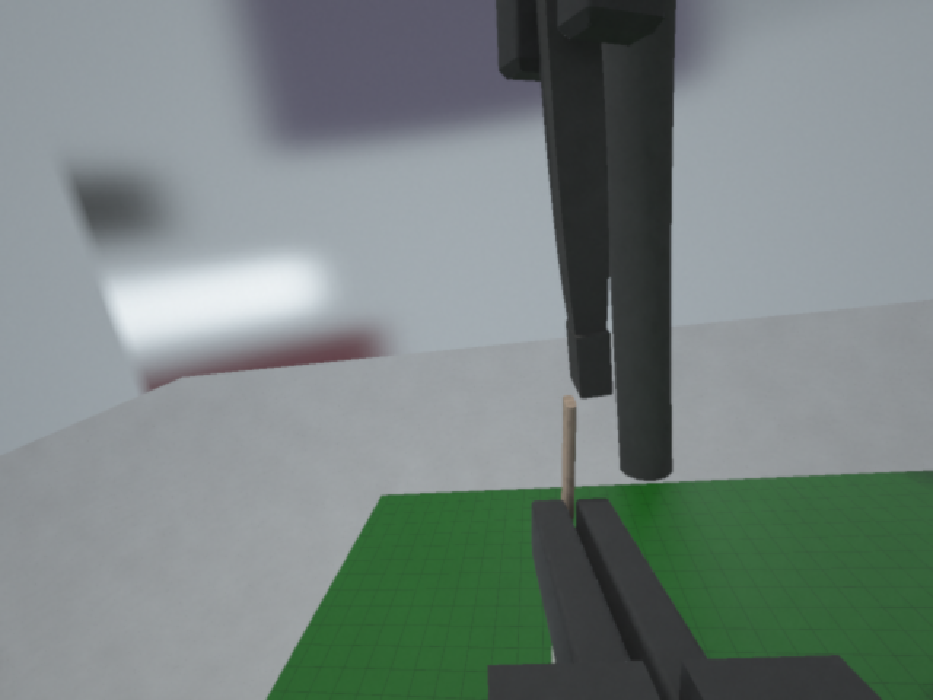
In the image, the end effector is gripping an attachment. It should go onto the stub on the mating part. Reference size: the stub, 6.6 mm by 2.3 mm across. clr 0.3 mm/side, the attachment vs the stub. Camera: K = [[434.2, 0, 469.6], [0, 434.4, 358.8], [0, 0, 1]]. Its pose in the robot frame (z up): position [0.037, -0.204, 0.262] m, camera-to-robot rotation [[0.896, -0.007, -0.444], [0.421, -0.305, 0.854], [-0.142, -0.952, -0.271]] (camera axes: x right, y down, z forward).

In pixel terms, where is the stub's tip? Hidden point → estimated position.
(569, 401)
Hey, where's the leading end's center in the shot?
(590, 385)
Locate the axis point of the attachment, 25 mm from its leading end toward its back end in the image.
(582, 271)
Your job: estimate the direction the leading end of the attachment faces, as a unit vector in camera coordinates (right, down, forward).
[0.17, 0.90, 0.40]
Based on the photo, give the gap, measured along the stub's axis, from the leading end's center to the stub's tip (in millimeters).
2
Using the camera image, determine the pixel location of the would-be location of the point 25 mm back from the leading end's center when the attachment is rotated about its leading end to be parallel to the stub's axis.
(594, 268)
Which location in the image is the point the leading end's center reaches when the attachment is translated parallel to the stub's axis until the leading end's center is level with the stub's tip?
(590, 394)
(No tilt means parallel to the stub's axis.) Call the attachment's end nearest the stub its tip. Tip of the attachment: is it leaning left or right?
Right.
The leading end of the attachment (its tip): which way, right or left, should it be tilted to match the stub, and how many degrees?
Left, 5°
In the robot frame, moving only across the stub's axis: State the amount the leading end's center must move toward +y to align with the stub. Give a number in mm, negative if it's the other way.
-5
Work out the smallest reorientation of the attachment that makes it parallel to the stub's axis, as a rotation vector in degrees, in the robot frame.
[-8, 4, 1]
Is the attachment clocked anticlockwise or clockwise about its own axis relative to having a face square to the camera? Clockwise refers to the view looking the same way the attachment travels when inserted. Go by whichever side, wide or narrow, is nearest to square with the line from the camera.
Anticlockwise
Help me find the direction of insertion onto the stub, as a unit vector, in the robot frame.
[-0.10, -0.01, -1.00]
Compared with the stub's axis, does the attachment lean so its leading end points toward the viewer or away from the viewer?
Away
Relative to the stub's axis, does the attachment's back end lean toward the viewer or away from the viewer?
Toward
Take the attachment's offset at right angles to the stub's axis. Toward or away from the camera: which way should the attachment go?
Toward the camera
